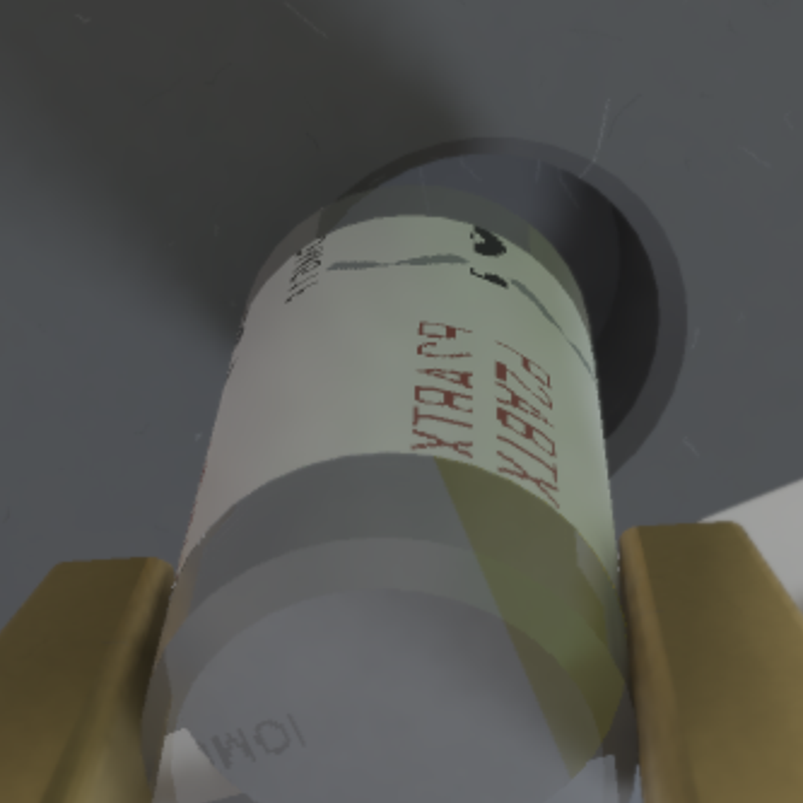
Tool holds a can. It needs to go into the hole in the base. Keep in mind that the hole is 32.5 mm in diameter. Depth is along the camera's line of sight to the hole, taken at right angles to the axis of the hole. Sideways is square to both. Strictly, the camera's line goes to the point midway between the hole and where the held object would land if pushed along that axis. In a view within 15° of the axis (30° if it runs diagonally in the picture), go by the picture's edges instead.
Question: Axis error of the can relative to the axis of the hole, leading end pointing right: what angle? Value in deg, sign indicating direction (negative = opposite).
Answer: 9
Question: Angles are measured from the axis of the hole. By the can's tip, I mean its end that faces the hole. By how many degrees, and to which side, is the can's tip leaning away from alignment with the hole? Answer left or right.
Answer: 9 degrees, right
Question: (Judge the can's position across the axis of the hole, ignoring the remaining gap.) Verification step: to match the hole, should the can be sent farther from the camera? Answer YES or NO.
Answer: YES
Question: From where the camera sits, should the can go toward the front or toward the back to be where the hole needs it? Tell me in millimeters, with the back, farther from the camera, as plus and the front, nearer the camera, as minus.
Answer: +6.3 mm
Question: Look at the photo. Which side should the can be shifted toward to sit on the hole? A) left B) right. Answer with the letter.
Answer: B
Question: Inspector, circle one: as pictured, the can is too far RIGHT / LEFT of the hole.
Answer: Left
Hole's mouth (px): (480, 342)
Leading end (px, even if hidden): (415, 340)
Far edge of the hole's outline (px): (540, 495)
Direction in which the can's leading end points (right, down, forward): [0.07, -0.47, 0.88]
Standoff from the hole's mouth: 9.1 mm
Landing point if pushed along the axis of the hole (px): (401, 301)
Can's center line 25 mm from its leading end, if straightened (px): (461, 470)
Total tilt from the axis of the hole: 9 deg
